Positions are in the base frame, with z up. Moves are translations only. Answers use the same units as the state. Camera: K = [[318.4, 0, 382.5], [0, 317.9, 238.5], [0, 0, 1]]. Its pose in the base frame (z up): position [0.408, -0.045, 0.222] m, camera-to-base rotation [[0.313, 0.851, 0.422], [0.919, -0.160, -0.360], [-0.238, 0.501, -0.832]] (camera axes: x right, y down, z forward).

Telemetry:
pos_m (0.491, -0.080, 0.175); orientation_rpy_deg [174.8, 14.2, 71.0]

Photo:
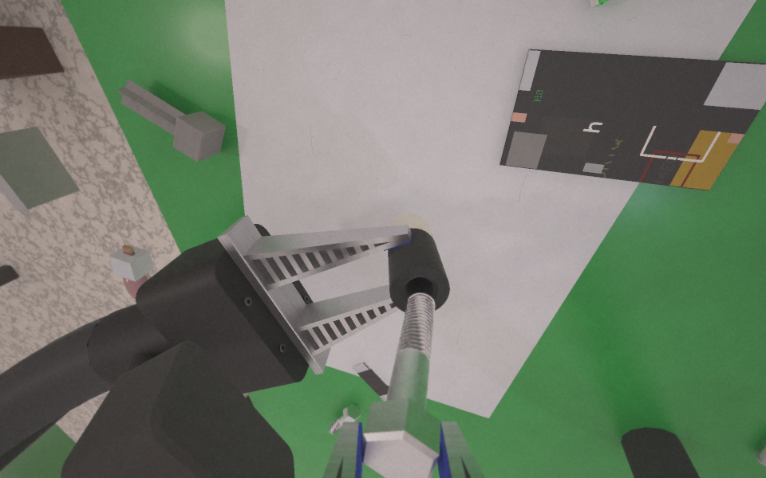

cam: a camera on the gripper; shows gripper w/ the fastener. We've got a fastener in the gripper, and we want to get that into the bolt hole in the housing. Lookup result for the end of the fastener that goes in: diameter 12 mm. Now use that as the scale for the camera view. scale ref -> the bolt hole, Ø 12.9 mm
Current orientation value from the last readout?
[174.8, 14.2, 71.0]
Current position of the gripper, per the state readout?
(0.491, -0.080, 0.175)
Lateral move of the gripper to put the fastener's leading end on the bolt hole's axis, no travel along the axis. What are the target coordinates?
(0.489, -0.080, 0.175)
